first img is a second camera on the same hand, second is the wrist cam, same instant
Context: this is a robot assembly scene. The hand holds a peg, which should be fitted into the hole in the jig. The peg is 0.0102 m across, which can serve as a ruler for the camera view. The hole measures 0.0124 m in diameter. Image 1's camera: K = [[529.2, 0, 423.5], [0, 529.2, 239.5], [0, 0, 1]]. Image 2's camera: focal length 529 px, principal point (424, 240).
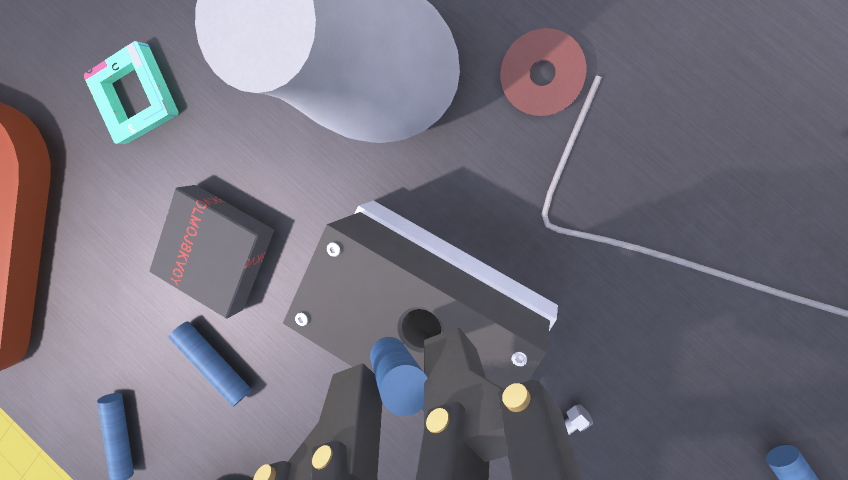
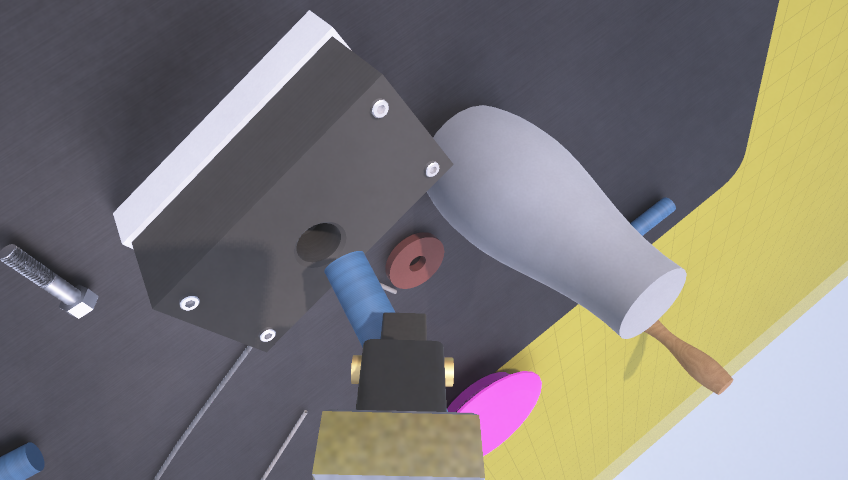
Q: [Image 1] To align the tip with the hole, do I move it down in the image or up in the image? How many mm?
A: Up, 2 mm

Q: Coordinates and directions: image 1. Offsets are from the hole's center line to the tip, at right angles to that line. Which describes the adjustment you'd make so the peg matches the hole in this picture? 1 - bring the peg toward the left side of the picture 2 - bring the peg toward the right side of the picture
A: 2

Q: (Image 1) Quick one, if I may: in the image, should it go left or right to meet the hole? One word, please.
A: right

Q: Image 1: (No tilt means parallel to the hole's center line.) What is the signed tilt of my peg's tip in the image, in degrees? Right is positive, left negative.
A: -23°

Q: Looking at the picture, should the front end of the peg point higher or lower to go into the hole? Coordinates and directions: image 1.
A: higher

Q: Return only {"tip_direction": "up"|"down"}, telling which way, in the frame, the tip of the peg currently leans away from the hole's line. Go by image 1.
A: {"tip_direction": "down"}
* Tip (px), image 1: (388, 355)
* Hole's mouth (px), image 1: (420, 329)
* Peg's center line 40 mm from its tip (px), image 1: (405, 389)
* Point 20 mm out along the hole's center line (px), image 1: (399, 356)
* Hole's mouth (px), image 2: (320, 245)
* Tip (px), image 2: (344, 262)
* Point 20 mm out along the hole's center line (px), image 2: (355, 293)
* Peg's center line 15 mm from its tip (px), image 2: (373, 318)
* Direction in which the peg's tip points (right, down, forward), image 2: [-0.48, -0.84, 0.25]
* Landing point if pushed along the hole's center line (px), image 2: (319, 228)
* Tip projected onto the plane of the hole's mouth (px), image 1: (404, 336)
